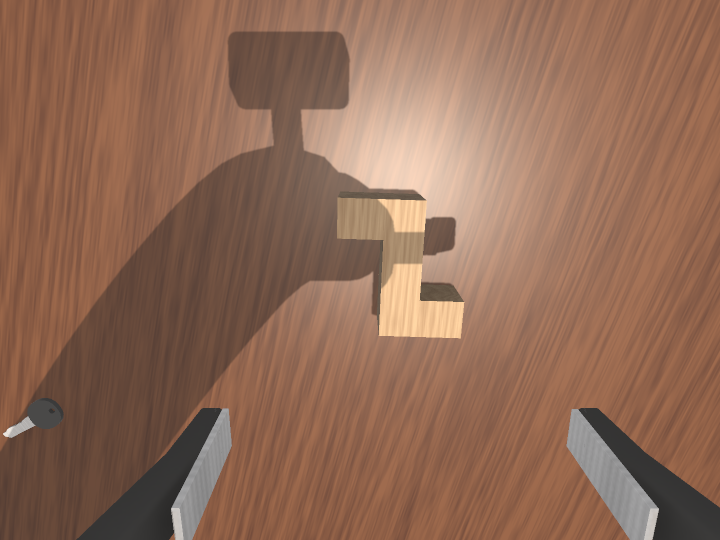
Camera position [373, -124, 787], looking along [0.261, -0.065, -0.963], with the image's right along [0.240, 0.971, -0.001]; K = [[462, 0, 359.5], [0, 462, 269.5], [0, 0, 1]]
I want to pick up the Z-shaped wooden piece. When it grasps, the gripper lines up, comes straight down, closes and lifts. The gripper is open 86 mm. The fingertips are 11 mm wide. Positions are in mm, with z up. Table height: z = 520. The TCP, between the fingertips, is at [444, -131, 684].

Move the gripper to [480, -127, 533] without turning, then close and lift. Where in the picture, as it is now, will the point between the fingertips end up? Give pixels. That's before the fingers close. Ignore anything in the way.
[398, 324]

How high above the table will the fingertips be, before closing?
13 mm

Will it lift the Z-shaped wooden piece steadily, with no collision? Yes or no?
Yes
